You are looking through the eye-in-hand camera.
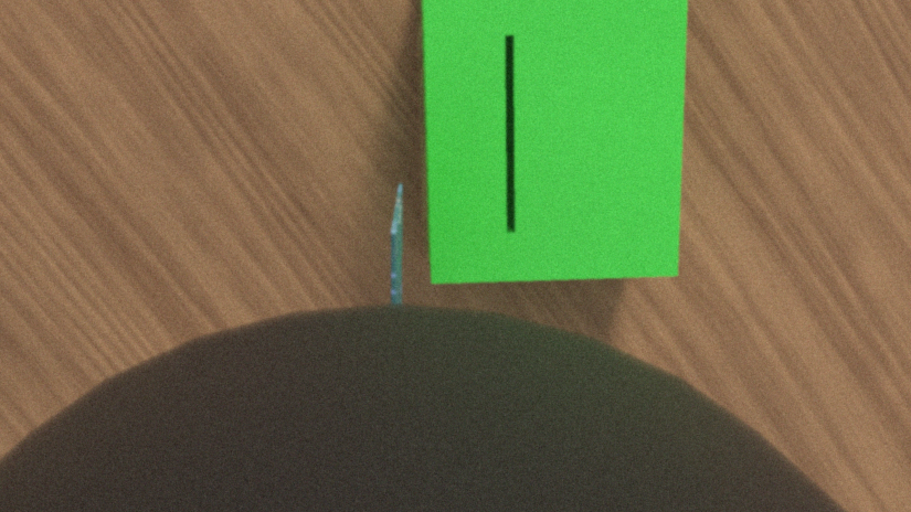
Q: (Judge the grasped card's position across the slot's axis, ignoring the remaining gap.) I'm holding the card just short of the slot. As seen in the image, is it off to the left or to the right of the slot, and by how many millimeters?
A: To the left, 31 mm
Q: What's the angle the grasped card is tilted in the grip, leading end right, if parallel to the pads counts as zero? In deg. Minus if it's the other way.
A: +1
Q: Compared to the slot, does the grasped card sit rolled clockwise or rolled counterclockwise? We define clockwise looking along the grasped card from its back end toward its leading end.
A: clockwise
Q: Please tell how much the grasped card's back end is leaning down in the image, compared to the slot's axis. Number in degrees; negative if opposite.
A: 0
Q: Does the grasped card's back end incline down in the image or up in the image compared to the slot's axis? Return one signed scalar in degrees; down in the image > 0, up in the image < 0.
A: 0
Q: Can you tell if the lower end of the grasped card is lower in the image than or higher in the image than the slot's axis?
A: lower
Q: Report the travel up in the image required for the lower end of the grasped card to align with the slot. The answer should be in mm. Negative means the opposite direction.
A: +40
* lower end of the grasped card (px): (400, 278)
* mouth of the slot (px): (510, 136)
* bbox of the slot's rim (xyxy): [504, 34, 515, 233]
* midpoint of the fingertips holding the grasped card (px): (394, 358)
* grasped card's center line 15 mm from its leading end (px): (399, 290)
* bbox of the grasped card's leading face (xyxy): [398, 188, 402, 364]
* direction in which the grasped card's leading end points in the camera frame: [0.02, -0.20, 0.98]
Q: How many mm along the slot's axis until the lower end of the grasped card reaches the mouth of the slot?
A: Unclear from nearly end-on: about 1 to 26 mm. A look from the side would help.
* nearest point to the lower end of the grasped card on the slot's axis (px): (514, 137)
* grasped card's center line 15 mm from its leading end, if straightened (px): (399, 290)
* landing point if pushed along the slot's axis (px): (401, 272)
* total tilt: 0°
